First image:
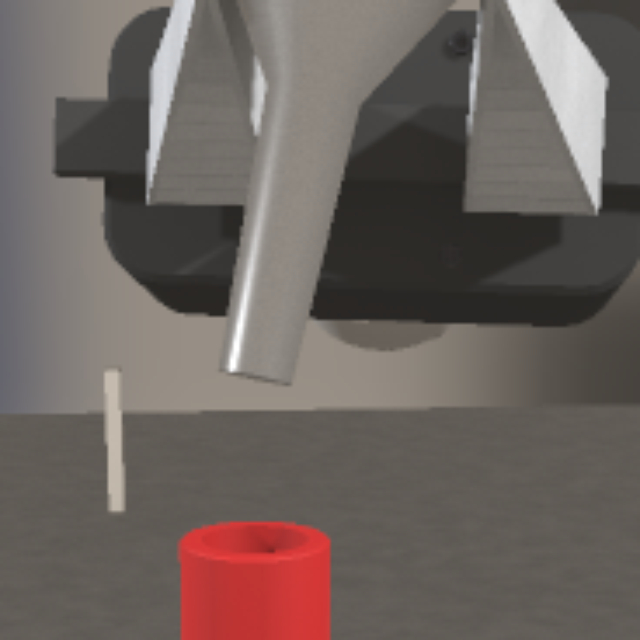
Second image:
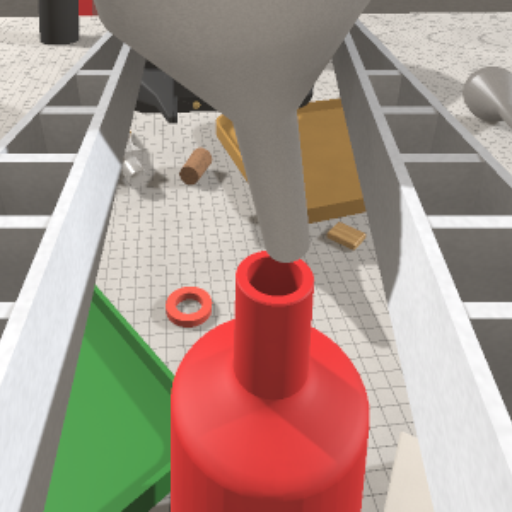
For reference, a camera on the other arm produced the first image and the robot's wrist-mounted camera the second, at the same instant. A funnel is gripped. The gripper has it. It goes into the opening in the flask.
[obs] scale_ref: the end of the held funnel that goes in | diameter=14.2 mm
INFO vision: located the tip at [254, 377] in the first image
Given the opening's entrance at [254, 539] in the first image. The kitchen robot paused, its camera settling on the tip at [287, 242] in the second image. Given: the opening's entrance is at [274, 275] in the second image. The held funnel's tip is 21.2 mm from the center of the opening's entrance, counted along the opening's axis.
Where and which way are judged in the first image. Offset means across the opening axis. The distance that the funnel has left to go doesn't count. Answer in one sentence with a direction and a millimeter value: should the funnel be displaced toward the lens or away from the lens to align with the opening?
It should be displaced 14.4 mm toward the lens.
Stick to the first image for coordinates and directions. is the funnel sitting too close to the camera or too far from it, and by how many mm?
too far from the camera, 14.4 mm
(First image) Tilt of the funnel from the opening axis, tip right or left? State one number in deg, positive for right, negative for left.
-12.2
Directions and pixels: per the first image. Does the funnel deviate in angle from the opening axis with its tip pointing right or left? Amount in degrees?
Left, 12.2°
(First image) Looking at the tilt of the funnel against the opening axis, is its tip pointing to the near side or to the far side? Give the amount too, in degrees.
Near side, 13.5°
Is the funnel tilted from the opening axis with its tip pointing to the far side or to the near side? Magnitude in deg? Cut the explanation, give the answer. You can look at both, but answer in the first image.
Near side, 13.5°
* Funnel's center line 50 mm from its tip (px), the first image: [324, 41]
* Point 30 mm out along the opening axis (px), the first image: [253, 332]
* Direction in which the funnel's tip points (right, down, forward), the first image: [-0.20, 0.97, 0.10]
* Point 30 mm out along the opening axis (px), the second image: [279, 179]
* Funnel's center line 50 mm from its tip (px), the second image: [257, 78]
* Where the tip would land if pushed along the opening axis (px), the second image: [283, 314]
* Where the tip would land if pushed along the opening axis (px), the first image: [255, 515]
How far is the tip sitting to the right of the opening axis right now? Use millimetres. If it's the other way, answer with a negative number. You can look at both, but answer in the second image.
+2.8
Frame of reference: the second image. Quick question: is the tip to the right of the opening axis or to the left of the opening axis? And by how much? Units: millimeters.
Right, 2.8 mm
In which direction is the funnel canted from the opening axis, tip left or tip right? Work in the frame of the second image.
Right
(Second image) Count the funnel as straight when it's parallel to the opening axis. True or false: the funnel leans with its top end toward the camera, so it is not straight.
True
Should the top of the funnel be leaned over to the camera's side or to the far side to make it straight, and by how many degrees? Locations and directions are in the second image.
To the far side, 15.7 degrees.
